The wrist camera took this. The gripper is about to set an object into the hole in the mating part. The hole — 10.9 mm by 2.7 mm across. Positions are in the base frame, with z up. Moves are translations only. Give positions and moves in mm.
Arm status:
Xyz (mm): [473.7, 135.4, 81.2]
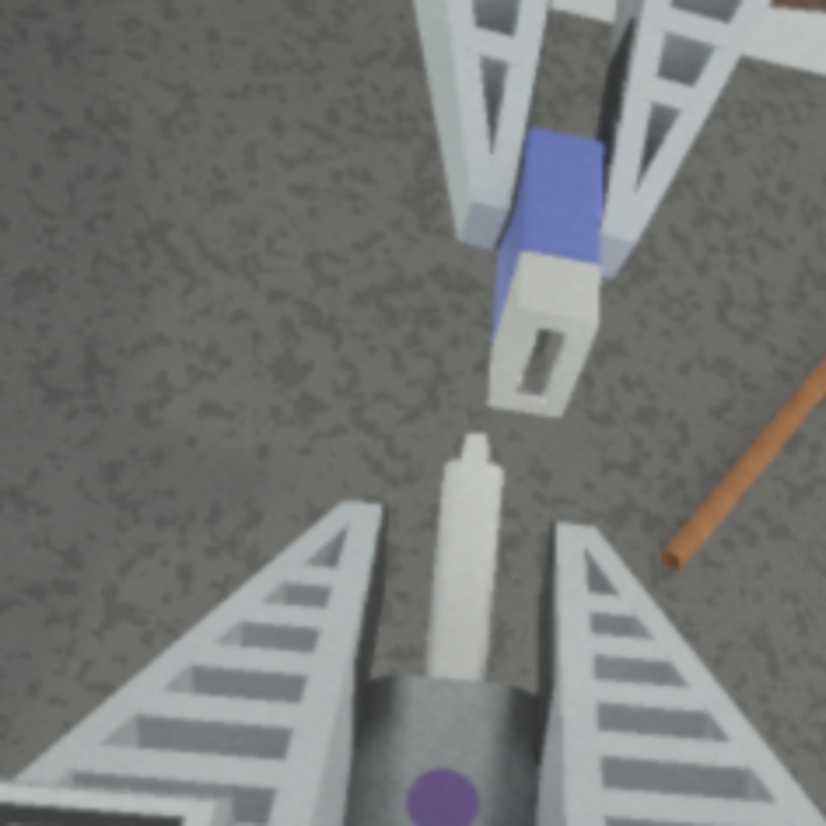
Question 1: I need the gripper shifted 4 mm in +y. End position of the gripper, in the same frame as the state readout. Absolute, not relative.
[473.7, 139.4, 81.2]
